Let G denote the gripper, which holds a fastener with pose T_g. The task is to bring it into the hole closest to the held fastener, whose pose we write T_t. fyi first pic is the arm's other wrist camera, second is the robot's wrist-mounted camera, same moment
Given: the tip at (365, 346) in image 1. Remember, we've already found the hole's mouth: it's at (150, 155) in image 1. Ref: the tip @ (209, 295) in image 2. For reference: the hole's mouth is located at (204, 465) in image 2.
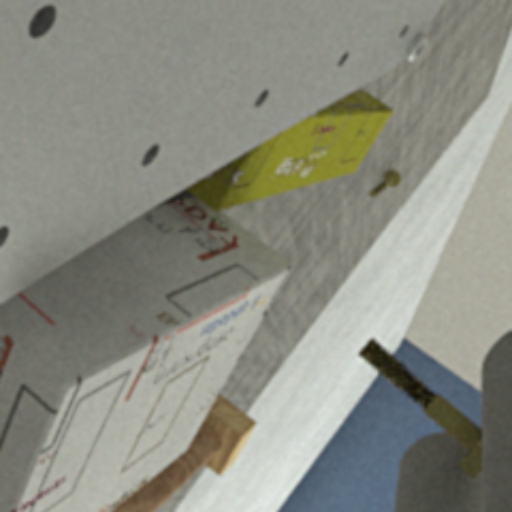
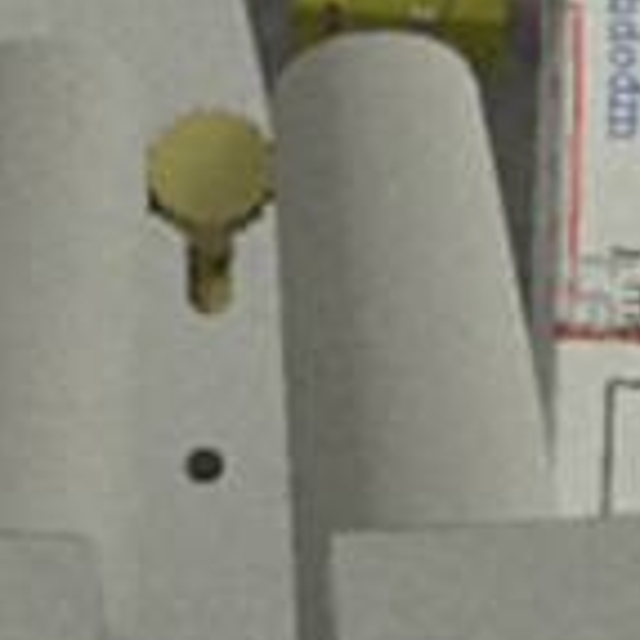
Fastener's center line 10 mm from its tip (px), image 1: (430, 401)
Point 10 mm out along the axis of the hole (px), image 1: (209, 199)
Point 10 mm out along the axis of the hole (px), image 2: (197, 420)
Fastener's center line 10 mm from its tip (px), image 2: (210, 234)
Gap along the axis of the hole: 36.3 mm
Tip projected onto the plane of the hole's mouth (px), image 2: (231, 489)
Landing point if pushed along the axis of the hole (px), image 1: (134, 173)
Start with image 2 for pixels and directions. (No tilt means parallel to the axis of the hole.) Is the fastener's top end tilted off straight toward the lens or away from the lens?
Toward the lens, 5 degrees.
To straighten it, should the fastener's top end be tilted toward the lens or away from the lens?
Away from the lens, 5 degrees.
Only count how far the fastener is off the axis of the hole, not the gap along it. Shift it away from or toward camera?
Away
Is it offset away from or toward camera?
Toward
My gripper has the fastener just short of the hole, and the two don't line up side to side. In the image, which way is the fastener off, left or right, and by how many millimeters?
Right, 1.9 mm
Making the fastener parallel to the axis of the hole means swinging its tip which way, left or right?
Right
